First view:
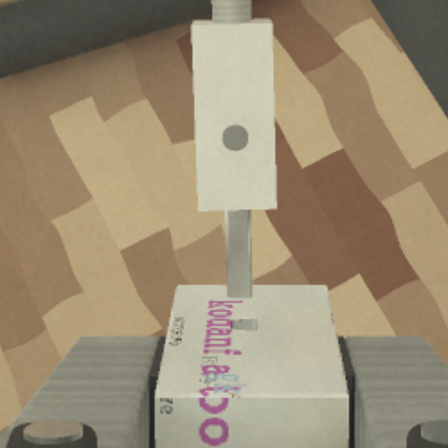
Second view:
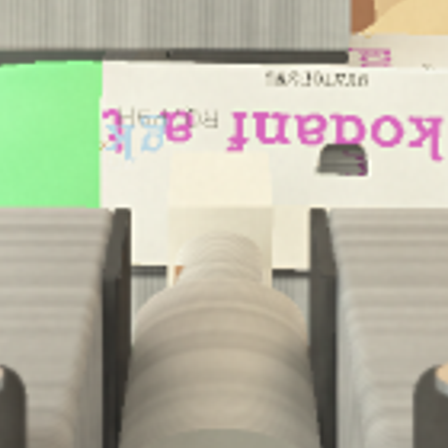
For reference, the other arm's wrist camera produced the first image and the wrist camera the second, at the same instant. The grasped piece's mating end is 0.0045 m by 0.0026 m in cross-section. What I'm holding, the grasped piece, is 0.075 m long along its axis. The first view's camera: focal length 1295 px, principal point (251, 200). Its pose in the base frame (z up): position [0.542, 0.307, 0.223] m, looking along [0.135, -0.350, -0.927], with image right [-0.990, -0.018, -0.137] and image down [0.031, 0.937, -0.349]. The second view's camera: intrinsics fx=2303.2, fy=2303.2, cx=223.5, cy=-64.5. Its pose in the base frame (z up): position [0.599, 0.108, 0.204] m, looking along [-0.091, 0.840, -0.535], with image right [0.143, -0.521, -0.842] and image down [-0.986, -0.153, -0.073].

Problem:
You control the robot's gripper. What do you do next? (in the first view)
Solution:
Shift the grasped piece 10.6 mm further from the camera. Then slide it straight in.
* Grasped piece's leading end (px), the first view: (240, 293)
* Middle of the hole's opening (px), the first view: (243, 323)
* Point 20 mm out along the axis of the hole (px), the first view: (243, 146)
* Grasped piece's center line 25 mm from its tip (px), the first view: (232, 47)
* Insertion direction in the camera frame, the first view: [0.00, 0.97, 0.22]
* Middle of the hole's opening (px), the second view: (343, 160)
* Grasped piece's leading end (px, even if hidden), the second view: (220, 173)
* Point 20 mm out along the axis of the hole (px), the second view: (348, 221)
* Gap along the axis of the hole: 6.7 mm
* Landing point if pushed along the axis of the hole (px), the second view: (222, 153)
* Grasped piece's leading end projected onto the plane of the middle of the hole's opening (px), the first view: (240, 356)
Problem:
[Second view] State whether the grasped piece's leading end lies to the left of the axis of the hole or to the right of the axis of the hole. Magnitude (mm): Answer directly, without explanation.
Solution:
Left, 10.6 mm
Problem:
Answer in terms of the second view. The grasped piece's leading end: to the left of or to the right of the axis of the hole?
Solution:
Left
